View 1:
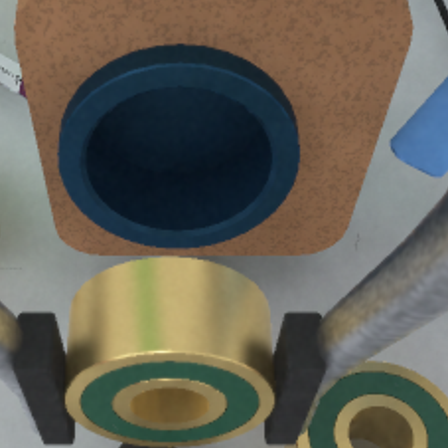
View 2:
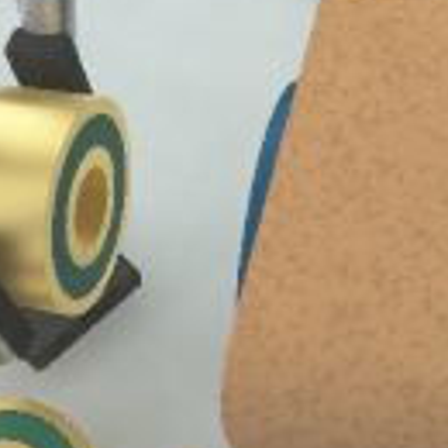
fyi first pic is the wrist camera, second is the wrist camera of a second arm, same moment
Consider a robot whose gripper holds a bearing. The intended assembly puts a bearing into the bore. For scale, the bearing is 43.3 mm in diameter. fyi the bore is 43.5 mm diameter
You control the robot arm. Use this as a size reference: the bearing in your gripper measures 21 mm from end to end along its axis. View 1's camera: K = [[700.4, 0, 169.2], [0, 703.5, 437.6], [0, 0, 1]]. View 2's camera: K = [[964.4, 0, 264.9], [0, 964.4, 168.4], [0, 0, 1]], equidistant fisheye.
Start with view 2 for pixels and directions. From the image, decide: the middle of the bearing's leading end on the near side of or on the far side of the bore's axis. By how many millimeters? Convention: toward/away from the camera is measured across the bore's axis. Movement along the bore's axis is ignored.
far side, 5.0 mm
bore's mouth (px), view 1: [178, 171]
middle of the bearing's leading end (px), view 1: [169, 320]
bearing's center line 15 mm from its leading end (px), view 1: [169, 381]
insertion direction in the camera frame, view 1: [0.00, -0.91, 0.41]
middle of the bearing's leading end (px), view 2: [91, 206]
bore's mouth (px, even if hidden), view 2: [276, 234]
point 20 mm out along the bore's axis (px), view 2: [171, 218]
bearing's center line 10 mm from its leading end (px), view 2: [45, 199]
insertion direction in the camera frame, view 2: [0.97, 0.14, -0.20]
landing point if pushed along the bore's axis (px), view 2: [281, 236]
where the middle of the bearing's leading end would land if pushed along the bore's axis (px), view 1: [169, 185]
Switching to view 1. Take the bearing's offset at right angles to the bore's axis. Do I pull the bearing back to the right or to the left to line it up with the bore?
right
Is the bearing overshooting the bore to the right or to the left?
left
